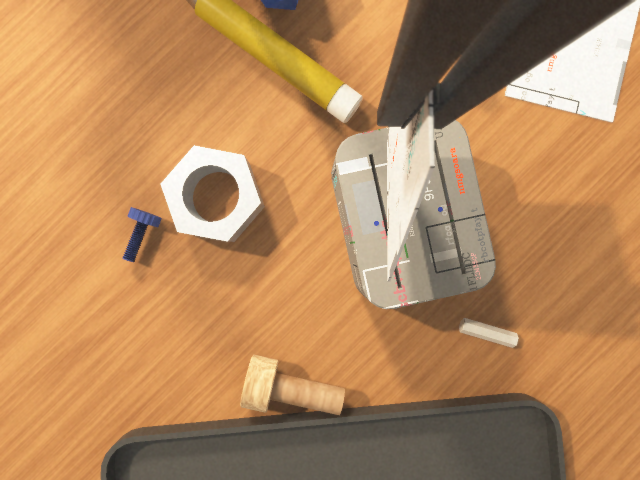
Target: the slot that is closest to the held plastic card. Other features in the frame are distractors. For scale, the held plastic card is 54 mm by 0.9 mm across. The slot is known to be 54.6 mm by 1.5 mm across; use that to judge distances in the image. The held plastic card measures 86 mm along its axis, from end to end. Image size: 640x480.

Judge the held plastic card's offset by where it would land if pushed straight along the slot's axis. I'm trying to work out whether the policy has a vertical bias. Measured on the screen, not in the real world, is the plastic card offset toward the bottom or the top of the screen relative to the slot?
Top
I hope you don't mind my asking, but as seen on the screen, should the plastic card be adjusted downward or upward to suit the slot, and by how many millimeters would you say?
Downward, 3.4 mm
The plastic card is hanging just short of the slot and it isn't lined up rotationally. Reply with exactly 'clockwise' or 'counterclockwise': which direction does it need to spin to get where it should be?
counterclockwise
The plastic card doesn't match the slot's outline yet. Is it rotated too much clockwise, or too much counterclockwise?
It's rotated too much clockwise.
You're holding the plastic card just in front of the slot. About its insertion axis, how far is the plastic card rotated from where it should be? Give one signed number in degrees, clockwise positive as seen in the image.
+15°
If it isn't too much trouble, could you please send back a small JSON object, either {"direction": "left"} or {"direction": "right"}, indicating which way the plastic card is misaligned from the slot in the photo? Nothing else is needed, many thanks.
{"direction": "left"}
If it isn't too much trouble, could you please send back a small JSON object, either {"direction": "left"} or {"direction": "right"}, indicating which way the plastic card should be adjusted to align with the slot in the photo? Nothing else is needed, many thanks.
{"direction": "right"}
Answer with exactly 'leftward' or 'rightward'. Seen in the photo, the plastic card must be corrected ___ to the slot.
rightward
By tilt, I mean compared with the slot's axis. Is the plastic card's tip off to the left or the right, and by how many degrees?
The right, 3°
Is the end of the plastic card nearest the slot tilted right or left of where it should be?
right
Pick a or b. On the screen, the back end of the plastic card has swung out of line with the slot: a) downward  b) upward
b
